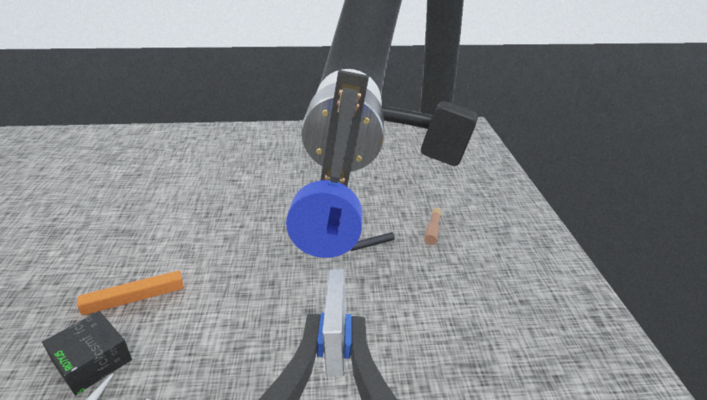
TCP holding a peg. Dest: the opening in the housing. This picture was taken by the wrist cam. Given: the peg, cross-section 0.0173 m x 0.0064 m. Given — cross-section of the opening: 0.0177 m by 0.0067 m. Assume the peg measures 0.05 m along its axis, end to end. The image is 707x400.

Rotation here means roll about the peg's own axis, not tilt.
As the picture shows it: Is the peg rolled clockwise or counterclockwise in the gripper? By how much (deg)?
7° counterclockwise

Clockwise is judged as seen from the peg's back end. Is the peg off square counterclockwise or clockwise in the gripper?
Counterclockwise

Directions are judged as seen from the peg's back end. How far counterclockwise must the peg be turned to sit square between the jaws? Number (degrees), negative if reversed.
-7
